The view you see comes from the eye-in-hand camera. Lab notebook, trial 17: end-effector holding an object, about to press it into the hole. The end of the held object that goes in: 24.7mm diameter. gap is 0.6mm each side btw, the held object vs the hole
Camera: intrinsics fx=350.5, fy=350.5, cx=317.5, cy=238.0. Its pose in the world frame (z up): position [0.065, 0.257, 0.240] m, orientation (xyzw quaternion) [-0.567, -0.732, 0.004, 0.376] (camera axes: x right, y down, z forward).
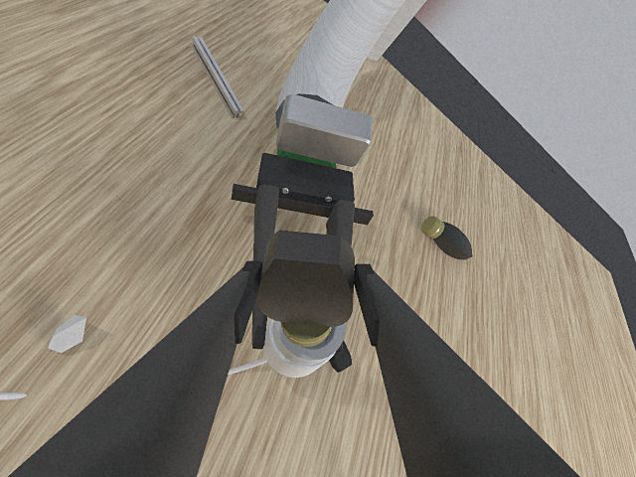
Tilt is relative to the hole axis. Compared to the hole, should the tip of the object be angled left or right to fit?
Left.
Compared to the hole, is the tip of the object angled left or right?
Right.
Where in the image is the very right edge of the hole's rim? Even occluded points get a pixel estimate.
(335, 325)
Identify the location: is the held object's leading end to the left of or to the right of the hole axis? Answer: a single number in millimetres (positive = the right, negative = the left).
-6
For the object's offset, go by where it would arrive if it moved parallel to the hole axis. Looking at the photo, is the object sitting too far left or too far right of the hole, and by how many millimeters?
Too far left, 6 mm
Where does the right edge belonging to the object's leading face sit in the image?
(330, 321)
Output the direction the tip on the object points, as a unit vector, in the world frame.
[-0.05, 0.51, -0.86]
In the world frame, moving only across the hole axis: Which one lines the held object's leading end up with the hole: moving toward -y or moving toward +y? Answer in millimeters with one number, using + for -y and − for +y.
-5
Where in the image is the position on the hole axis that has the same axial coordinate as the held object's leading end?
(317, 315)
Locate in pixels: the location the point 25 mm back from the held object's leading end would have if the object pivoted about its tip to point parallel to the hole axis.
(320, 304)
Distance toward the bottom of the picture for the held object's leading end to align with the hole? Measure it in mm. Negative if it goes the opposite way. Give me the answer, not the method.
-3
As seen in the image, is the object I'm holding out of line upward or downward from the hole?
downward
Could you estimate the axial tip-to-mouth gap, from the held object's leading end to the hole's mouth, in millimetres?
12
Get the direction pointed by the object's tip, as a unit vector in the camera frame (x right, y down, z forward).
[-0.03, 0.51, 0.86]
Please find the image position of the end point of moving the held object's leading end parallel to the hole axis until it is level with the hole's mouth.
(301, 328)
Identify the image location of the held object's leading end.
(306, 321)
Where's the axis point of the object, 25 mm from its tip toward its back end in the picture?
(307, 303)
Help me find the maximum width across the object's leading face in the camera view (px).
48
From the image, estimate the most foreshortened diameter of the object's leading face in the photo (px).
47
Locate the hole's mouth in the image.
(311, 323)
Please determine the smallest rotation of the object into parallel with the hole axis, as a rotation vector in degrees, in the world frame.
[-13, -1, 0]
